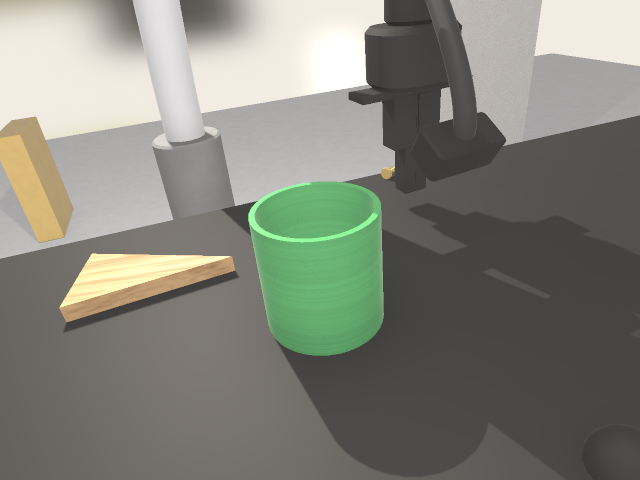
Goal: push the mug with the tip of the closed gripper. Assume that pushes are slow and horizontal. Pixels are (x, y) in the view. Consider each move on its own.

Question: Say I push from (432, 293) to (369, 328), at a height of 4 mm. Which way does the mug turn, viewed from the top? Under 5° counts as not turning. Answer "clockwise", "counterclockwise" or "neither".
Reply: clockwise

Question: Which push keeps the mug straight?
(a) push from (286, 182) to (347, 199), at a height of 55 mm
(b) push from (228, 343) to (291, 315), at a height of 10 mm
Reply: (b)

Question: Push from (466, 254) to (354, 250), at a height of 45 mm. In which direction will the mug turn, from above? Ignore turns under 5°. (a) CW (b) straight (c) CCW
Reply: b

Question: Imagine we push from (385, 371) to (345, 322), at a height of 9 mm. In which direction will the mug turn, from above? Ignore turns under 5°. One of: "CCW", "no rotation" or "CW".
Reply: no rotation
